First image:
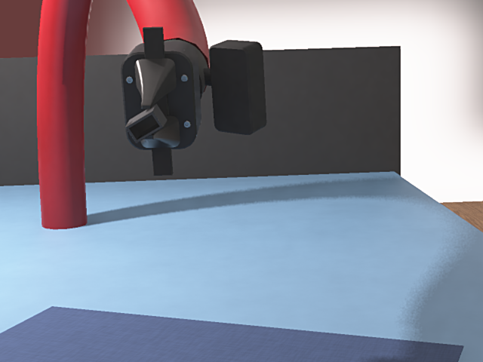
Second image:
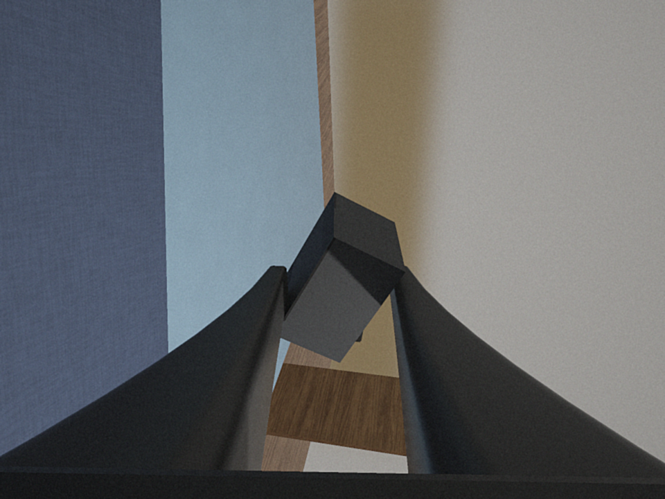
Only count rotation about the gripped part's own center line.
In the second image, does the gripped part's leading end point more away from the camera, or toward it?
Away
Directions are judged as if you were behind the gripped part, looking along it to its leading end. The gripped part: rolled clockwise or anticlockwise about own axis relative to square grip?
Clockwise
